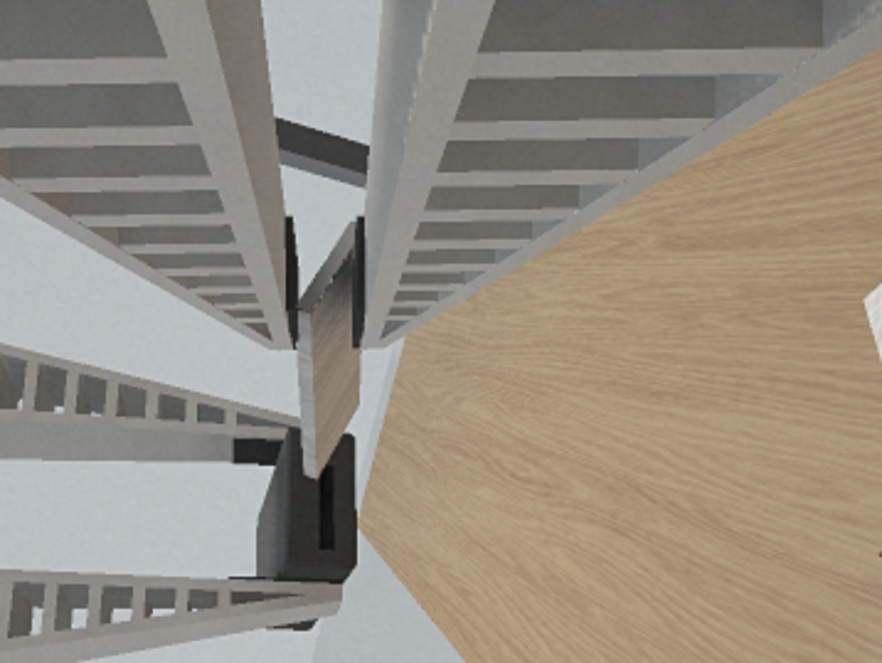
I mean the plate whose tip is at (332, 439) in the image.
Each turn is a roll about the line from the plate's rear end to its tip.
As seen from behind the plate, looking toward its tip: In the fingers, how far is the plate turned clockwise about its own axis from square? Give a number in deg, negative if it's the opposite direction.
+27
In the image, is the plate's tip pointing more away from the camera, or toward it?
away
